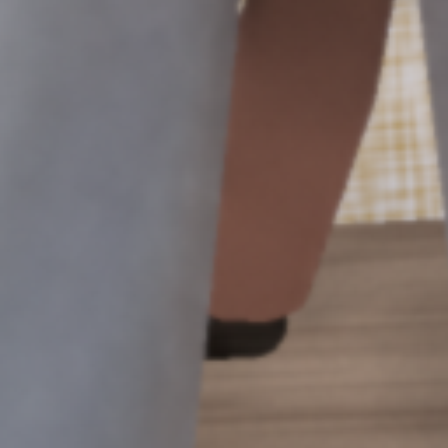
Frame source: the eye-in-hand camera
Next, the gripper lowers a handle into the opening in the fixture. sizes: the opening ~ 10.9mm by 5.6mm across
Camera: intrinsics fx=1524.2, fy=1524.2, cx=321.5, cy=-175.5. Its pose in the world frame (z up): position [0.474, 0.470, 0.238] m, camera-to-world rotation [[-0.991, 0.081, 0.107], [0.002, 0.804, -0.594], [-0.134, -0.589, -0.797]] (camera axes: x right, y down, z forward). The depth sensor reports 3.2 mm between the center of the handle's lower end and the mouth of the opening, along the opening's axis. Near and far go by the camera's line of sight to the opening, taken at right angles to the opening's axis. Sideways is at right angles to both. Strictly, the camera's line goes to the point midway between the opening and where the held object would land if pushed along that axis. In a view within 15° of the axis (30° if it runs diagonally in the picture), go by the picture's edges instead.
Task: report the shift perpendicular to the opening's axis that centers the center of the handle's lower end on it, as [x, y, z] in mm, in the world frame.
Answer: [2.3, 0.5, 0.0]
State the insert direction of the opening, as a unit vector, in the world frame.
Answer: [0.00, 0.00, -1.00]
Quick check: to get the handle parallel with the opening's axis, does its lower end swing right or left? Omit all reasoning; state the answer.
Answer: Right
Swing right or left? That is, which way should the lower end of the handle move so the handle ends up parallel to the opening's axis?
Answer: Right
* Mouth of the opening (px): (221,325)
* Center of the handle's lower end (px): (243,304)
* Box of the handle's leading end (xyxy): [206, 288, 279, 321]
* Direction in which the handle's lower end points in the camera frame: [-0.13, 0.61, 0.78]
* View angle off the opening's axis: 21 degrees
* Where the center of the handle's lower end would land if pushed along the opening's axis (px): (249,317)
